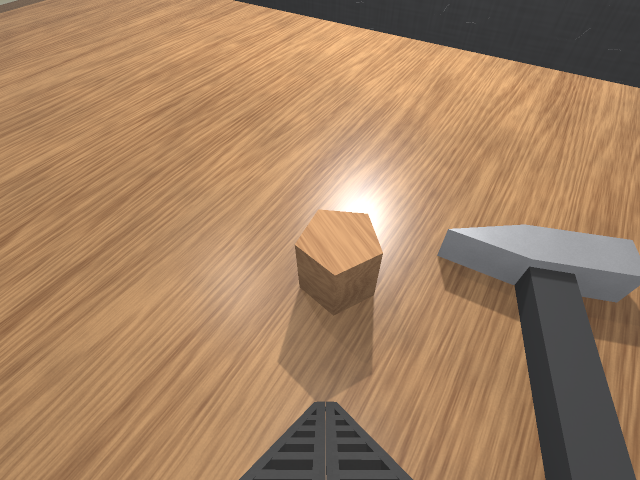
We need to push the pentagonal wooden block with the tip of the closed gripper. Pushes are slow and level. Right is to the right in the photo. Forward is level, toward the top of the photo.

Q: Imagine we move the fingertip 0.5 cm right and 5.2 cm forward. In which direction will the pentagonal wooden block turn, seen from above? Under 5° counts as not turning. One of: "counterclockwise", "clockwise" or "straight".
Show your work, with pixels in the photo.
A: The push goes from (325, 406) to (334, 299).
In the photo, it goes mostly up.
The center of mass is at (338, 261). Projected to the push's height, it's at (337, 276).
The push's line passes through the center of mass.
Pushing up, through the center of mass, slides it with almost no turn.
Answer: straight
